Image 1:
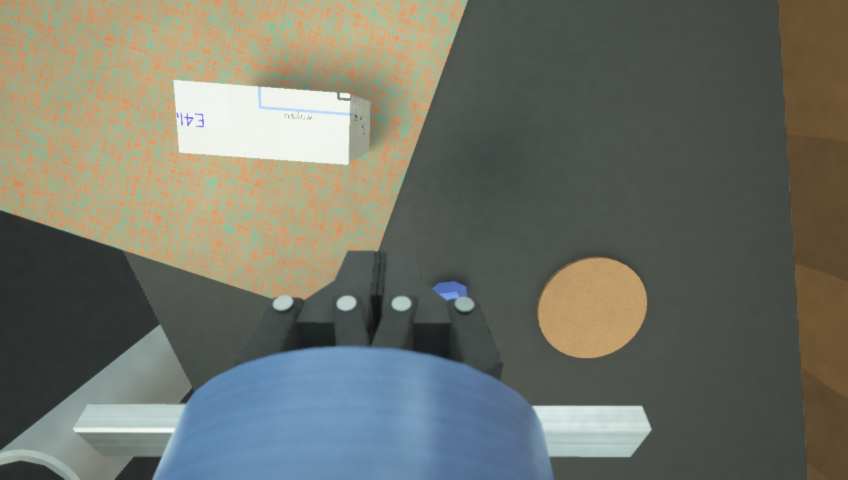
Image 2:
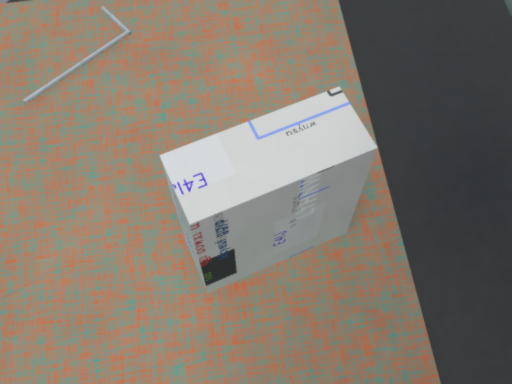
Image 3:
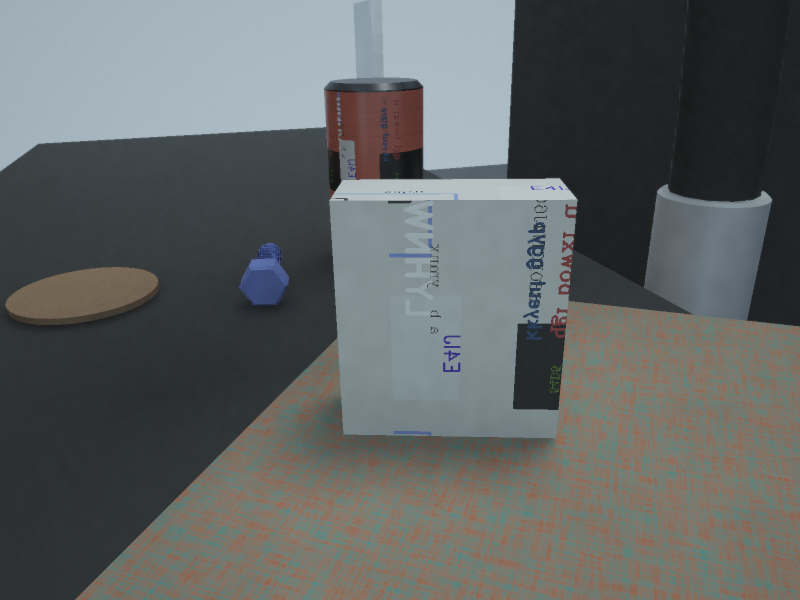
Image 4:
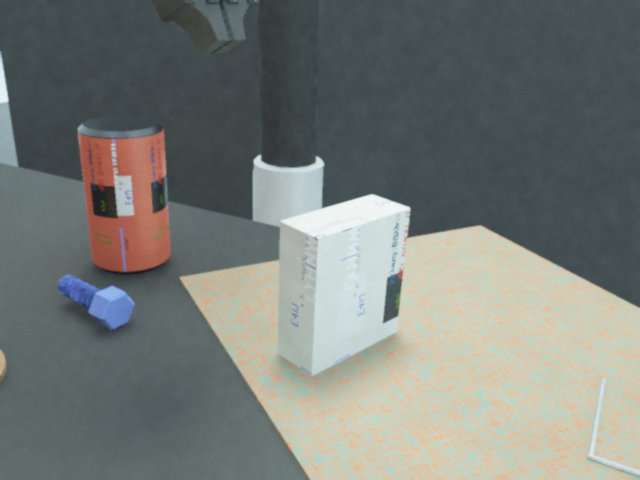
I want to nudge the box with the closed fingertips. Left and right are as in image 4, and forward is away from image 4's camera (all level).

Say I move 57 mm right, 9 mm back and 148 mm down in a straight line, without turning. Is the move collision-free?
No
